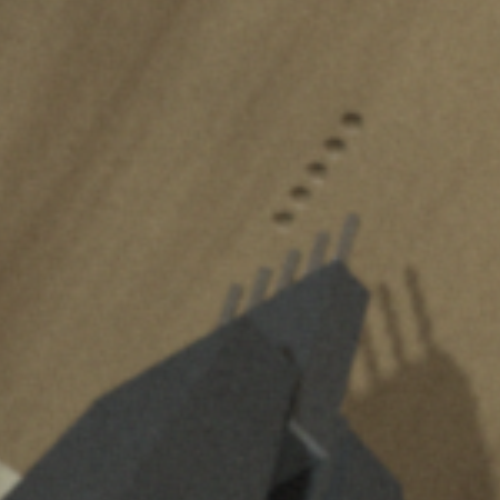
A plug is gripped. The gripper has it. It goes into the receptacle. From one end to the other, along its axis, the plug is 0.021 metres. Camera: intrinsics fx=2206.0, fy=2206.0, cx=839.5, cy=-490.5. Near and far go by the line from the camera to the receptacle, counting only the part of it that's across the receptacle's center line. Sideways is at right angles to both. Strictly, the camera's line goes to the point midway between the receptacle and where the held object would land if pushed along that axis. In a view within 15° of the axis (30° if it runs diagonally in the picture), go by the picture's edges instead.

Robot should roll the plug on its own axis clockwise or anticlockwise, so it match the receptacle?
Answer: anticlockwise
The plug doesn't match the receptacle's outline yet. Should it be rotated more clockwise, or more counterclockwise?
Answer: It should be rotated more counterclockwise.
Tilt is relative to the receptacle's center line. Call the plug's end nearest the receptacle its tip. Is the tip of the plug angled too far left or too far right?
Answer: Too far left
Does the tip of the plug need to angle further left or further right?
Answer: Further right
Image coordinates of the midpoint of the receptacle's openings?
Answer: x=317, y=172
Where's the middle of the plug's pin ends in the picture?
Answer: x=294, y=254
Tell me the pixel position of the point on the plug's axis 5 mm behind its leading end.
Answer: x=278, y=306
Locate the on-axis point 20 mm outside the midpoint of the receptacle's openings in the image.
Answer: x=233, y=368
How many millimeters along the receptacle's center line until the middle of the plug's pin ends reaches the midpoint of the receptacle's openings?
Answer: 8 mm
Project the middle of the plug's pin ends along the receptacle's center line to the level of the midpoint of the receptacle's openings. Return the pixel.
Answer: x=326, y=177
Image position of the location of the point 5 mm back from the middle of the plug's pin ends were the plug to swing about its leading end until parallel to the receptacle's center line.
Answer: x=273, y=303
